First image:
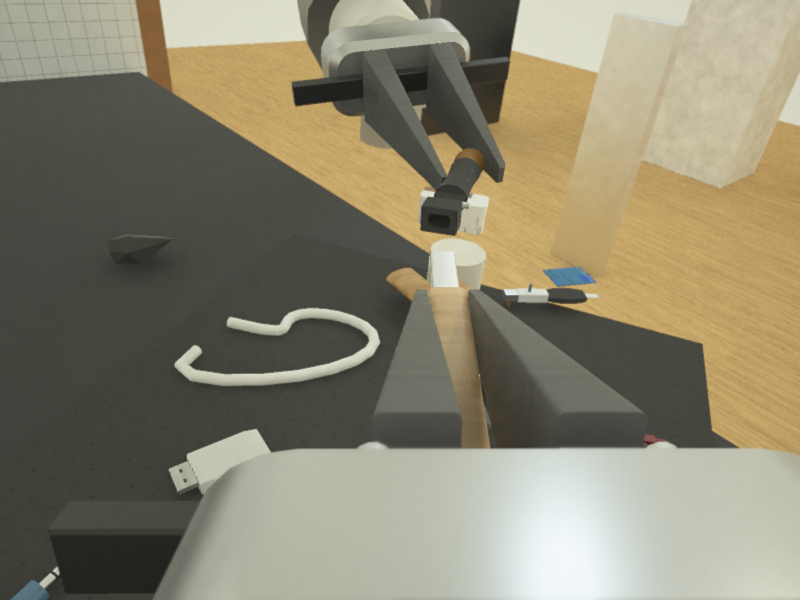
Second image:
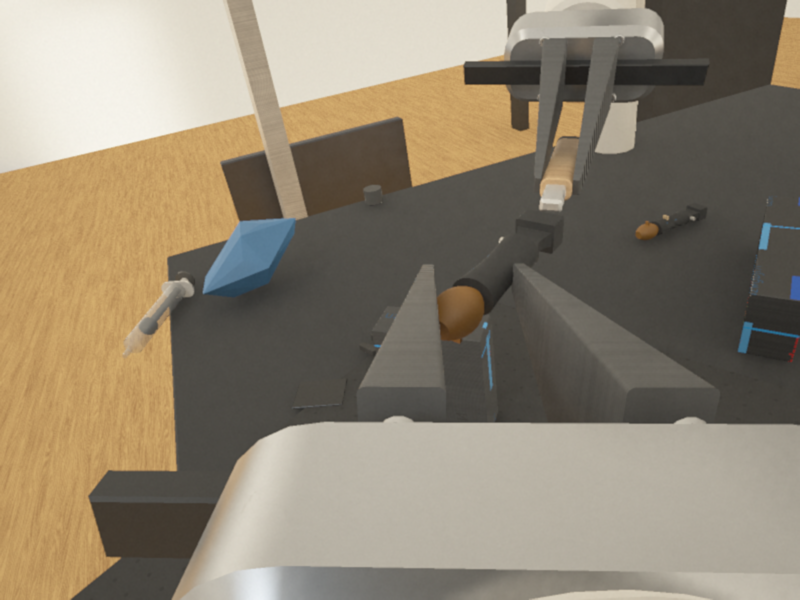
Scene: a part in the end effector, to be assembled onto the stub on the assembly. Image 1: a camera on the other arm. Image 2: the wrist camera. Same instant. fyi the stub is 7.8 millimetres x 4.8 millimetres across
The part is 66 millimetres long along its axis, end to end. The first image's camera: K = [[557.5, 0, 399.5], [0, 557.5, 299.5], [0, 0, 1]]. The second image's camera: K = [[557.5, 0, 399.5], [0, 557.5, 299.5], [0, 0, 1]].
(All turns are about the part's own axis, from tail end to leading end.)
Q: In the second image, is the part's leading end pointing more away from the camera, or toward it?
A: Away
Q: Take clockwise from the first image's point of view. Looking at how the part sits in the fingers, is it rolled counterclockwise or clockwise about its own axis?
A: Clockwise
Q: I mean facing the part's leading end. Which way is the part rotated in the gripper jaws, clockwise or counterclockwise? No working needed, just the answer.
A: Clockwise
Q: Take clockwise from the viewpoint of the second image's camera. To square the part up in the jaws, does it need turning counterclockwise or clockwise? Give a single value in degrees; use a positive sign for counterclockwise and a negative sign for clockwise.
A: -4
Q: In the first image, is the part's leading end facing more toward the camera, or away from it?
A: Toward
